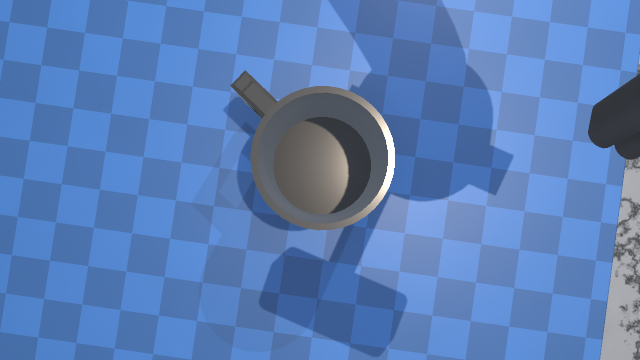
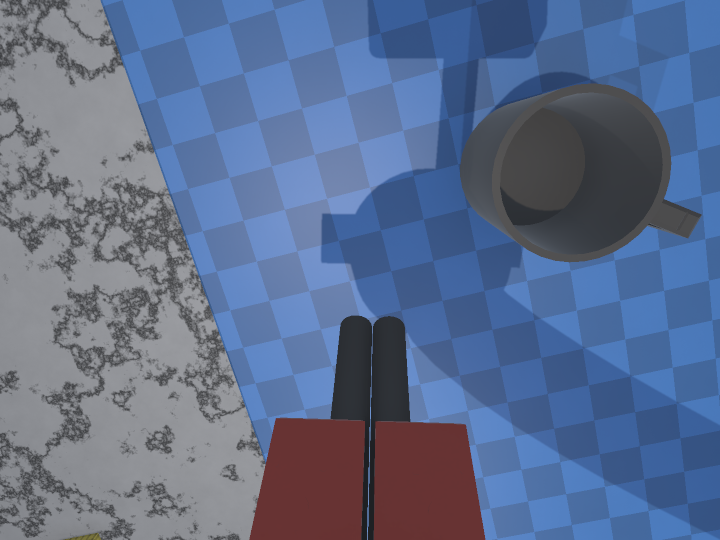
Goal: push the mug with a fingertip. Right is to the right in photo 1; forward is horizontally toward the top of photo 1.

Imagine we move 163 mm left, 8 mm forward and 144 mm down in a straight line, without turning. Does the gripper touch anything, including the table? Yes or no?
Yes
